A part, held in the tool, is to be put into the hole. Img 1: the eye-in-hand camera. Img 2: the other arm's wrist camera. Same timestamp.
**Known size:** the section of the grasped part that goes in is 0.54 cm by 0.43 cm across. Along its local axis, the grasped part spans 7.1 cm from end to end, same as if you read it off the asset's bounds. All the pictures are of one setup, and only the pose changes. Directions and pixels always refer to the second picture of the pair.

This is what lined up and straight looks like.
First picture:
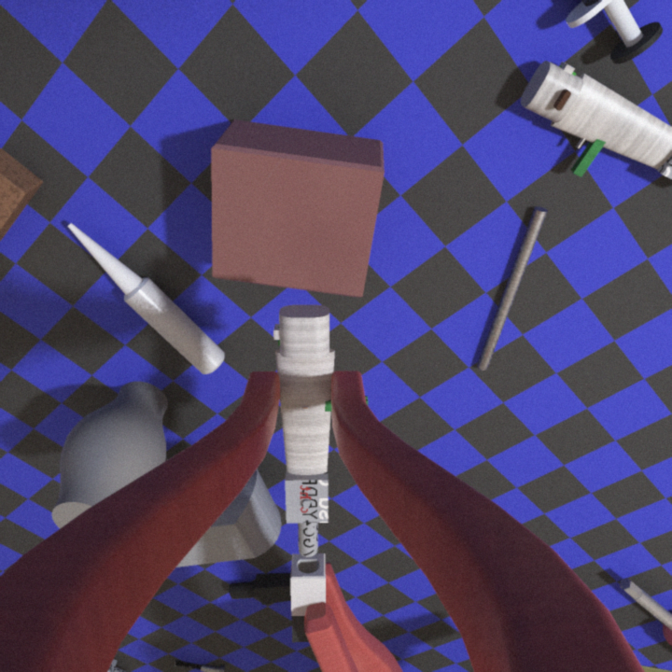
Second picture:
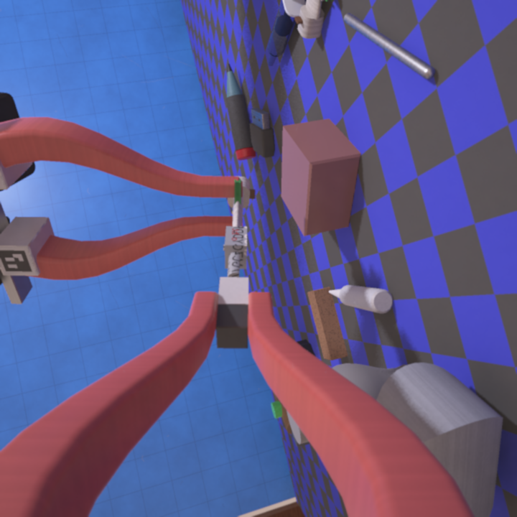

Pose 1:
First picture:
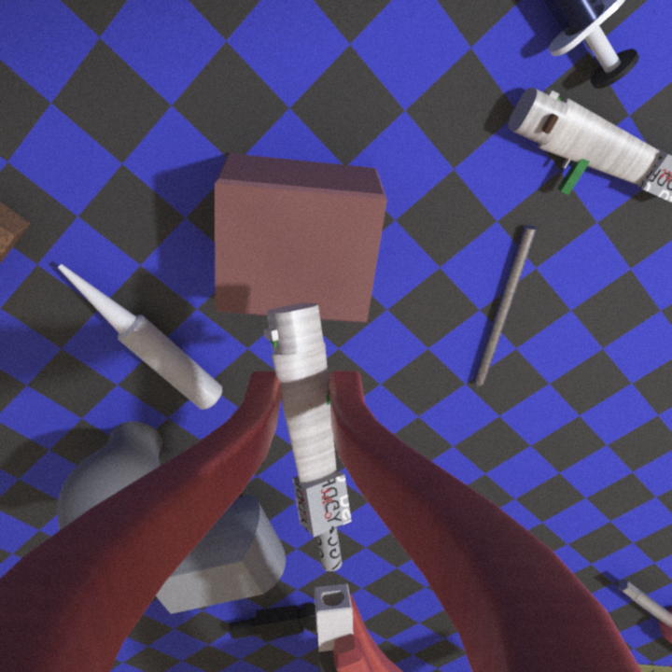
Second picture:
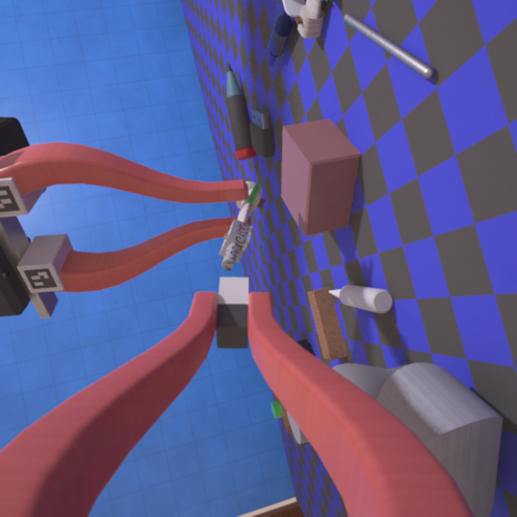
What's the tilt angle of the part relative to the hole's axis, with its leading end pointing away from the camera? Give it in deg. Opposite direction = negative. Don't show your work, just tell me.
-4.9
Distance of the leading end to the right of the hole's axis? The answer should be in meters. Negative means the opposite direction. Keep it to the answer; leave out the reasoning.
-0.002
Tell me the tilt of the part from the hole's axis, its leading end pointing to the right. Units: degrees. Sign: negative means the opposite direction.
-6.9
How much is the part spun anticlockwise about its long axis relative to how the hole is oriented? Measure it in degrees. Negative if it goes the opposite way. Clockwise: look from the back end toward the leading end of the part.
23.0
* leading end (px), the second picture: (228, 265)
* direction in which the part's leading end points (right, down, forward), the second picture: [-0.10, 0.51, -0.85]

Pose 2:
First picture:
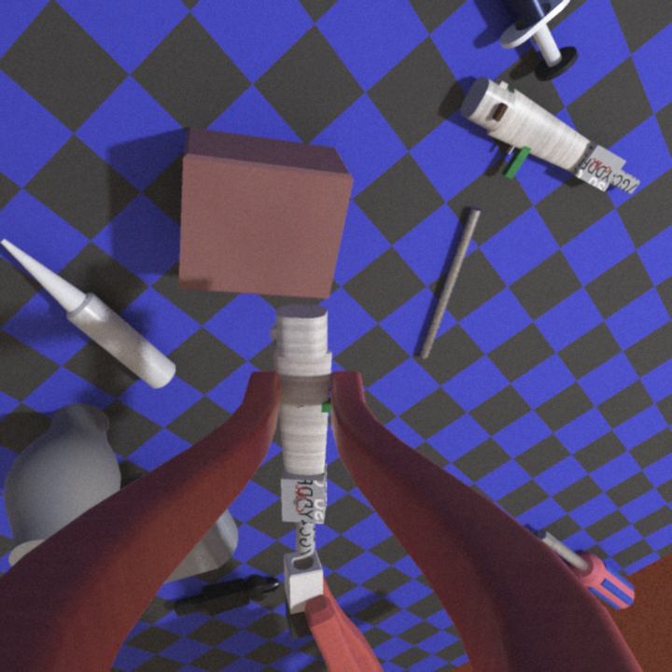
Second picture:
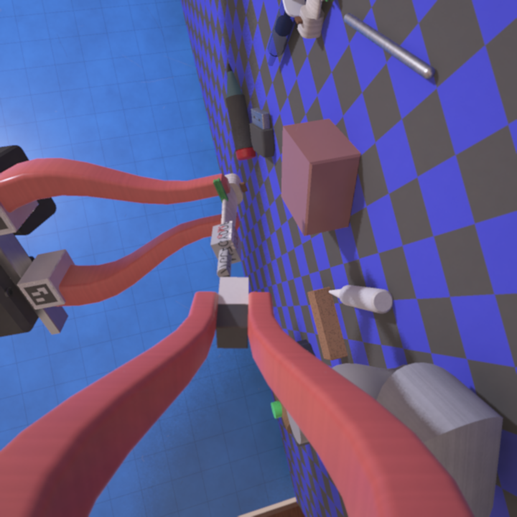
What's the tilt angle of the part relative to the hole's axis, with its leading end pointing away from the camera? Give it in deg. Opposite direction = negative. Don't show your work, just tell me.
0.0
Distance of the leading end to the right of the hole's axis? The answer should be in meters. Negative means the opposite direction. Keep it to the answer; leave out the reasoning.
-0.004
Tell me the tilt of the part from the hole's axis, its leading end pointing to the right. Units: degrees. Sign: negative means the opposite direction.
0.0
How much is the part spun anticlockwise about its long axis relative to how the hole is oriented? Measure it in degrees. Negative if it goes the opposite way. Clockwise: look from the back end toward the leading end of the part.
-20.1
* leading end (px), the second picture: (224, 273)
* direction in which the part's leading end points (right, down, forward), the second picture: [0.02, 0.60, -0.80]

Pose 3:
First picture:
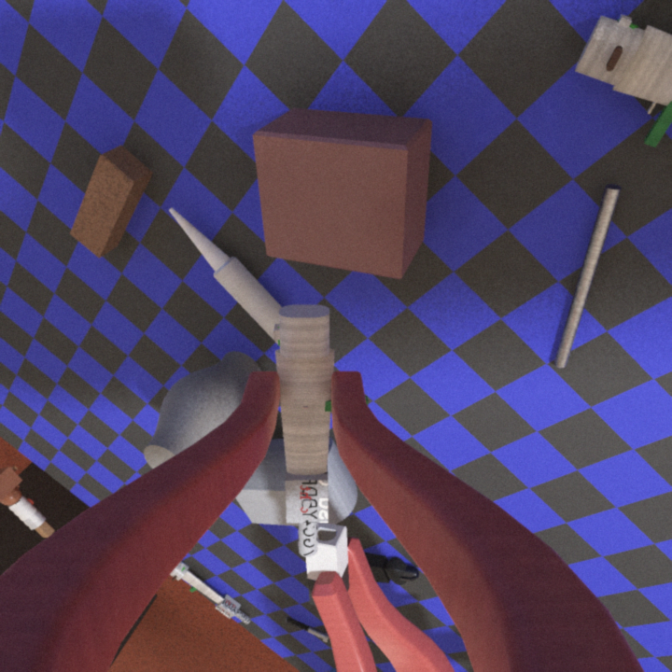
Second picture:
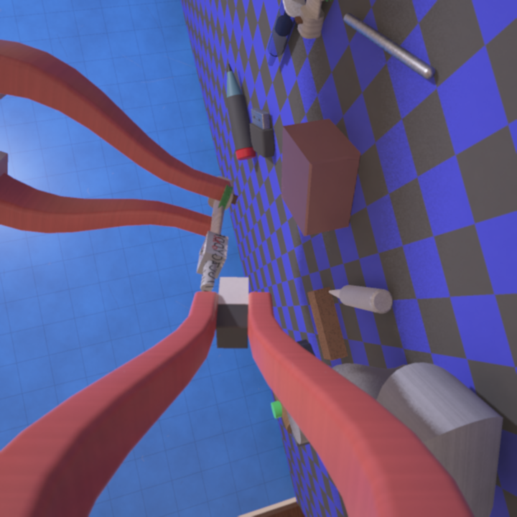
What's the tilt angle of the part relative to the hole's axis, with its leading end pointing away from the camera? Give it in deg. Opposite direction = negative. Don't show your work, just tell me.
2.9
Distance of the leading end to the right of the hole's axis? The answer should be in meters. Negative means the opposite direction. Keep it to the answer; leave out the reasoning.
-0.009
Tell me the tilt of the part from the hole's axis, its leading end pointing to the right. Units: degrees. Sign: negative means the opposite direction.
-0.7
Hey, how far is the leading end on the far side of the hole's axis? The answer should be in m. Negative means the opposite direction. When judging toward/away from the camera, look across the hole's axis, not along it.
0.003
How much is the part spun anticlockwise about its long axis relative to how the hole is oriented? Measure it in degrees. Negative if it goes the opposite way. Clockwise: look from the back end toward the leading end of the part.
20.1
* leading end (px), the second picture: (208, 288)
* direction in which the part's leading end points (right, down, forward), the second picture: [0.00, 0.63, -0.77]

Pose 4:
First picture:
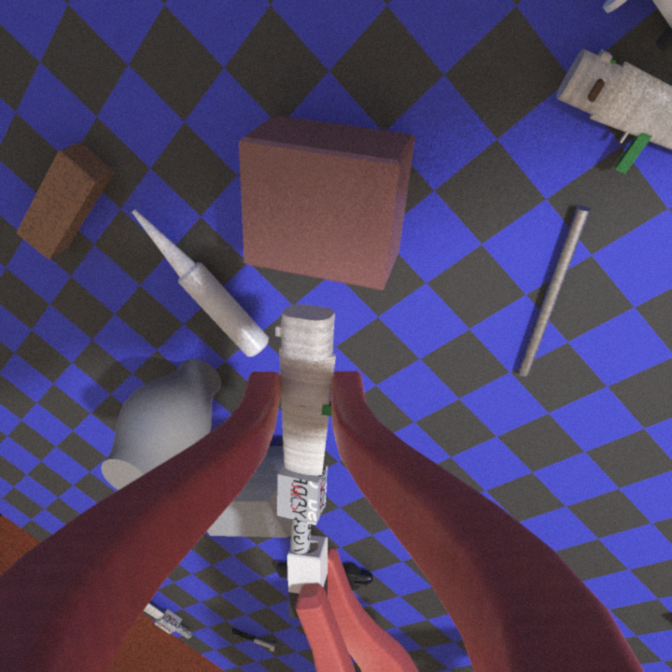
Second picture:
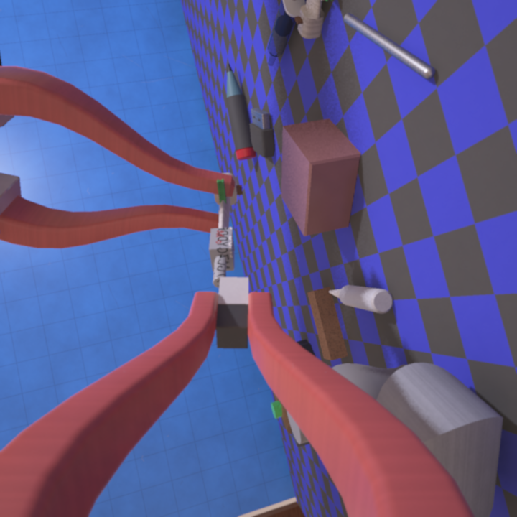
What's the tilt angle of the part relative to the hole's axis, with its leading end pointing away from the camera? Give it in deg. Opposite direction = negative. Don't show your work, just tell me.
2.8
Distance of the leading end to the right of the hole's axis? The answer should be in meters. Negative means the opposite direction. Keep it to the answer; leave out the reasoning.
-0.005
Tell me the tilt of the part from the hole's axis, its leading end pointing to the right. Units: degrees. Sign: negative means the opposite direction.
1.1
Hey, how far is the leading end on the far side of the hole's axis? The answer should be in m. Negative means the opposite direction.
0.001
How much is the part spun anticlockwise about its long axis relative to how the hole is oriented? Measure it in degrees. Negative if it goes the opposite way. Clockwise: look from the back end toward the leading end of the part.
-4.9
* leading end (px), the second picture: (220, 282)
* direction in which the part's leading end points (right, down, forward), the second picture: [0.03, 0.63, -0.77]

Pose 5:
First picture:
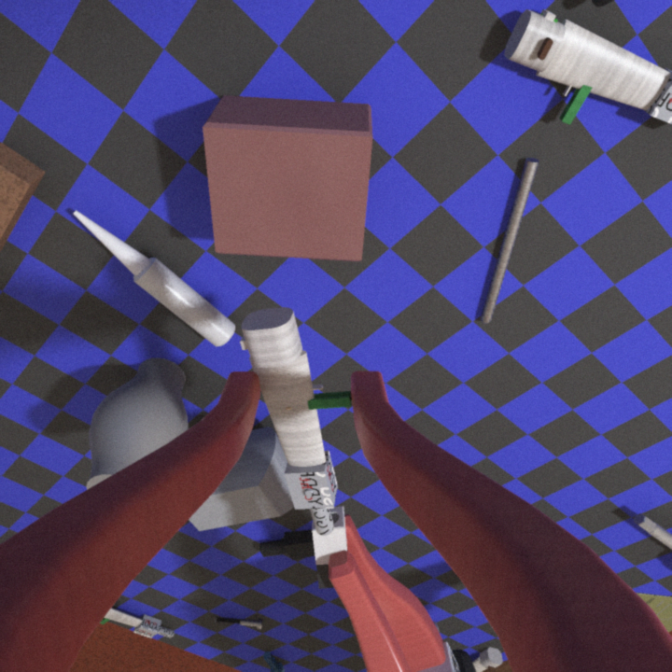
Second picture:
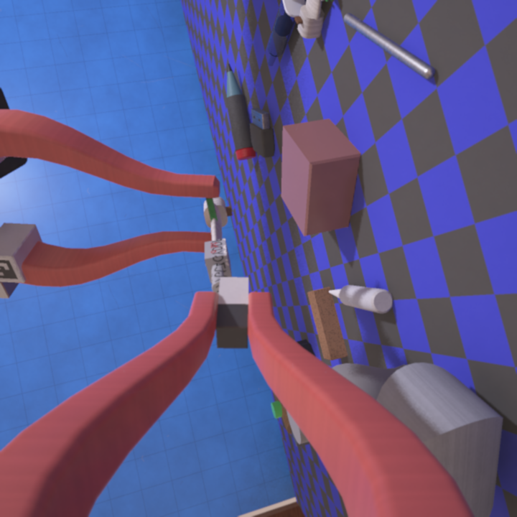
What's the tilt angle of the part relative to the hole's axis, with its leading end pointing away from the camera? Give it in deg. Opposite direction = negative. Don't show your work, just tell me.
-6.9
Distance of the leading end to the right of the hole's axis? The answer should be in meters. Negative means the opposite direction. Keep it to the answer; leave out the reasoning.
-0.005
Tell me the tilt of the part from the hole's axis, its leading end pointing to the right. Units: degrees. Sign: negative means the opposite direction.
4.6
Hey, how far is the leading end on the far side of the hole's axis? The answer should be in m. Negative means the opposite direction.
0.001
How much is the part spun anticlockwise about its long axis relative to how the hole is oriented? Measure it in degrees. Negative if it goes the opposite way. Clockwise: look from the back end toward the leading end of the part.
-9.8
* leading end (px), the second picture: (219, 288)
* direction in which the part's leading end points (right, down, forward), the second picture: [0.11, 0.50, -0.86]
